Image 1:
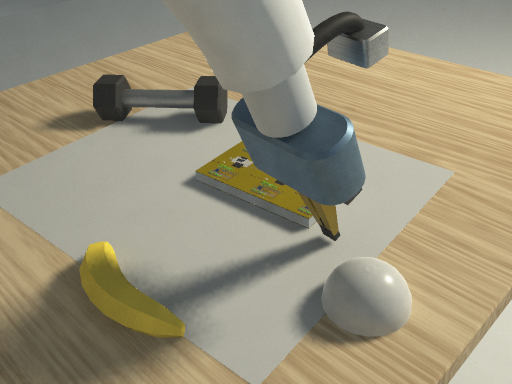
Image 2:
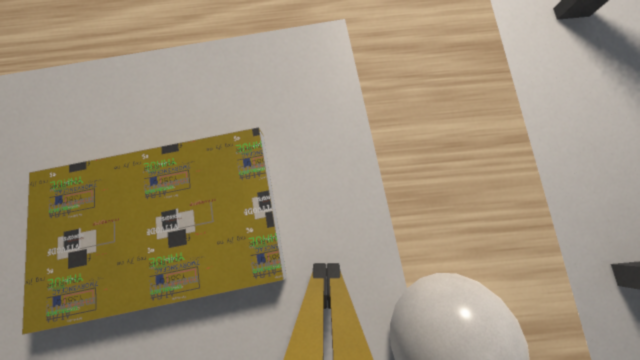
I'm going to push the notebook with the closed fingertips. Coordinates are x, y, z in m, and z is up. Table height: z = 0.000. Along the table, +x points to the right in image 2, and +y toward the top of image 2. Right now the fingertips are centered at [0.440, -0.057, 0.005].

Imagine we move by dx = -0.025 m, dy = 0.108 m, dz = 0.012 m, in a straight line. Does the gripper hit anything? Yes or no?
No

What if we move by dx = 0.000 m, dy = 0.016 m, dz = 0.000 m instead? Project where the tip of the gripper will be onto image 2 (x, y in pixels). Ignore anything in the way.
[326, 241]

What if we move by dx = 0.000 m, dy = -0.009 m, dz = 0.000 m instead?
[326, 284]

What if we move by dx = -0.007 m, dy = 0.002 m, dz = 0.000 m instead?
[313, 264]
